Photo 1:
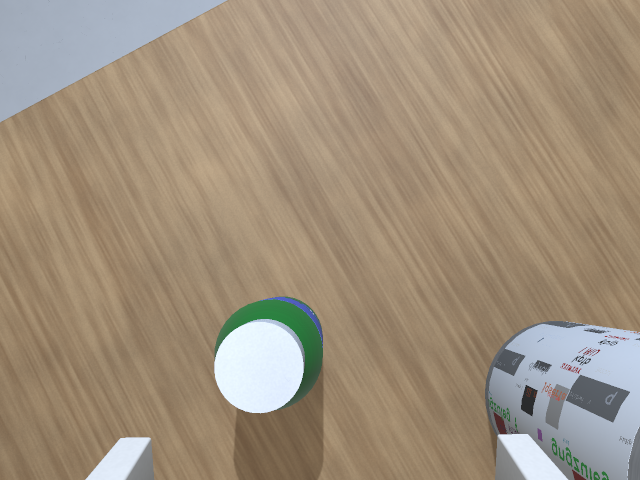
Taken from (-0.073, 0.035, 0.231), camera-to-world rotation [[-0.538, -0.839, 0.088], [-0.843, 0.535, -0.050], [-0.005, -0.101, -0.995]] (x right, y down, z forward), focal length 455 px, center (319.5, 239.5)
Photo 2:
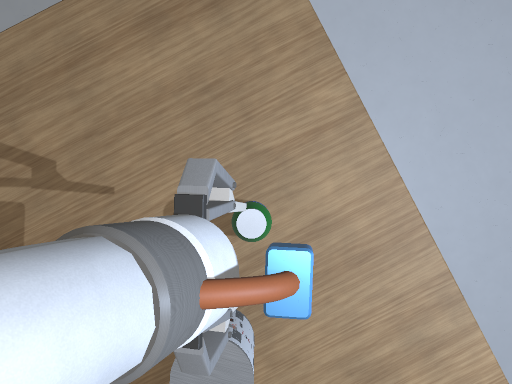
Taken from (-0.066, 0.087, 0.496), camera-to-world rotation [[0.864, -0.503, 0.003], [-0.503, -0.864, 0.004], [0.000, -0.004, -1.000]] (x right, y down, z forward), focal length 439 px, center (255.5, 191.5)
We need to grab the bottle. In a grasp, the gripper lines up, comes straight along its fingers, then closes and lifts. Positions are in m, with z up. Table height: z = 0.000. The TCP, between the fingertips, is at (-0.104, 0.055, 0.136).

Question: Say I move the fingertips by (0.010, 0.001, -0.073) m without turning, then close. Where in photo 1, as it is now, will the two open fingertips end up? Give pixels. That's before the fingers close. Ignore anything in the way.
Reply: (211, 369) and (400, 367)

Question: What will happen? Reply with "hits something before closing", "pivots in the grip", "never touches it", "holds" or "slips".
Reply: holds

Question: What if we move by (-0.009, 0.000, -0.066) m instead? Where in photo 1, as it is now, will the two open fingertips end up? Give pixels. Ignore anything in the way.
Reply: (237, 418) and (436, 416)
